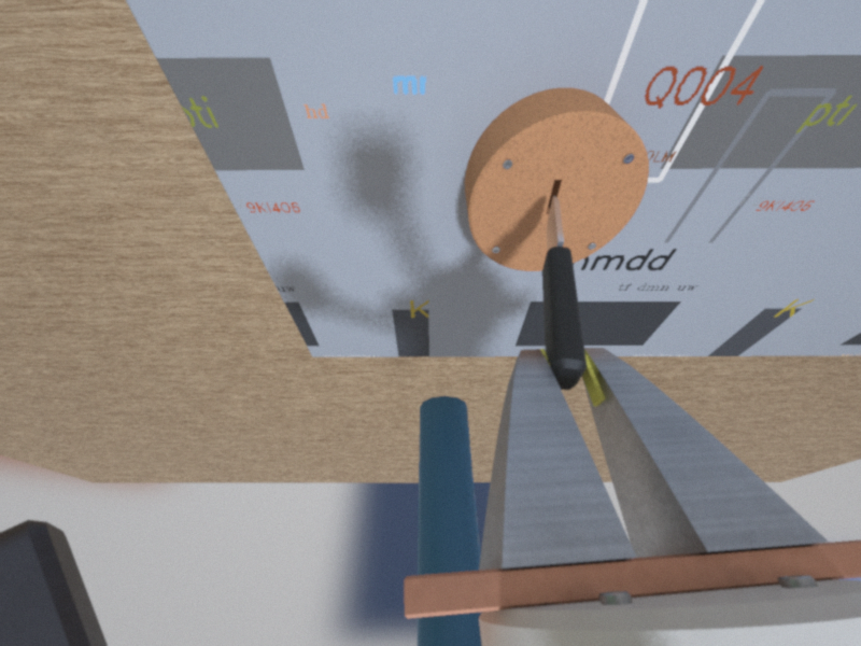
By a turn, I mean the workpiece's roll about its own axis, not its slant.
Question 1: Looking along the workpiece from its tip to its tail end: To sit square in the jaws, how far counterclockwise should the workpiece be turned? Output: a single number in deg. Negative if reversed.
6
